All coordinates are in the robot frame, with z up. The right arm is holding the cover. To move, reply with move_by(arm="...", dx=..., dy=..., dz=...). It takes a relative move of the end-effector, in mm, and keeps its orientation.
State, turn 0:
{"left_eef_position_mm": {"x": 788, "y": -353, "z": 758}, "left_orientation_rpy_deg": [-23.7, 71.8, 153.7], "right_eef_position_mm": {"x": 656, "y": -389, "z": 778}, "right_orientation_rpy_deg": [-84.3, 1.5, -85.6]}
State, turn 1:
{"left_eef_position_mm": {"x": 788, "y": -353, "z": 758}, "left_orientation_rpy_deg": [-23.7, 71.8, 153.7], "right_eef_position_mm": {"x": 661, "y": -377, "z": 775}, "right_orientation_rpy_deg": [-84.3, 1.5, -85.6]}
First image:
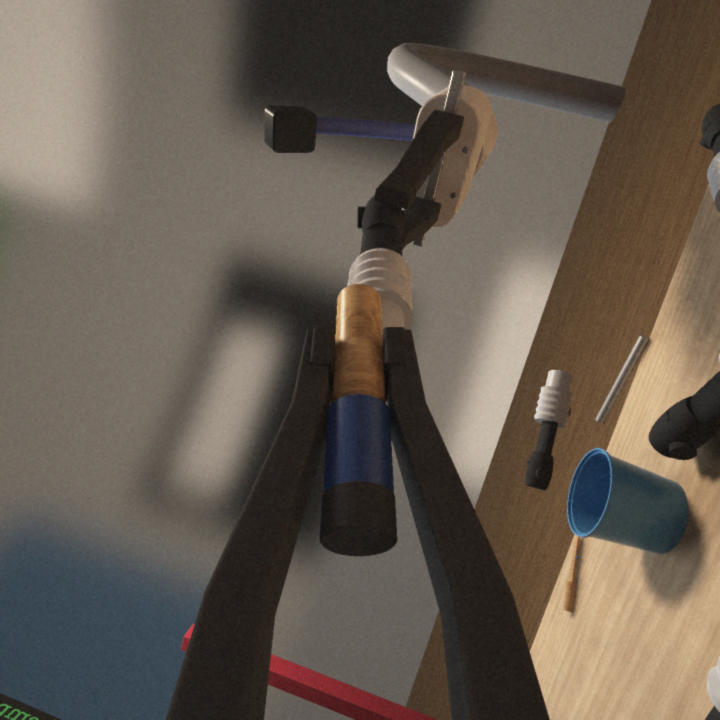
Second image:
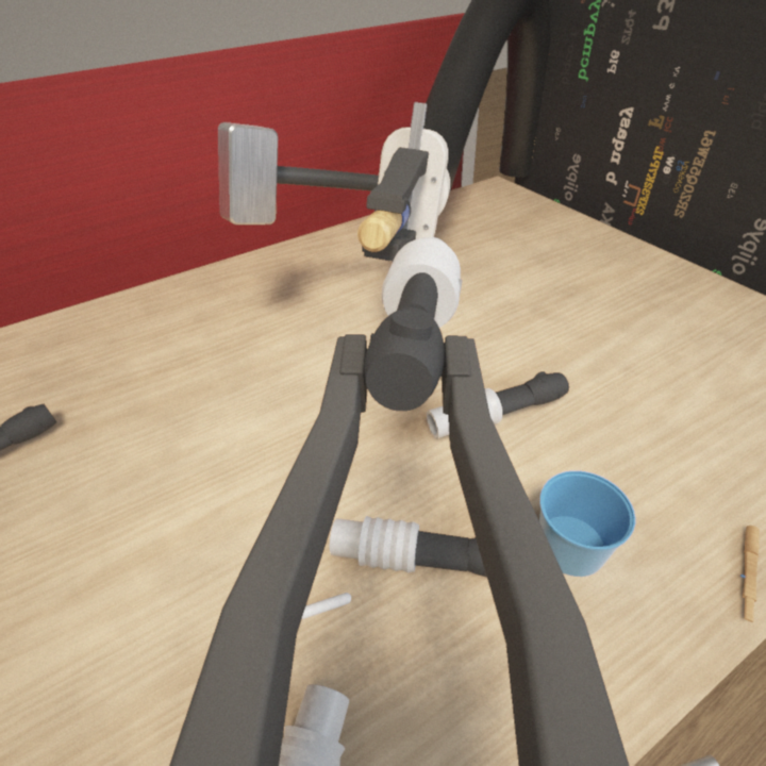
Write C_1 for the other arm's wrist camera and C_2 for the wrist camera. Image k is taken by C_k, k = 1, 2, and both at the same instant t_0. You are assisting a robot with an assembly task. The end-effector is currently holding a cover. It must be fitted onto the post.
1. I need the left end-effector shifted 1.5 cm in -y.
move_by(arm="left", dx=0, dy=-15, dz=0)
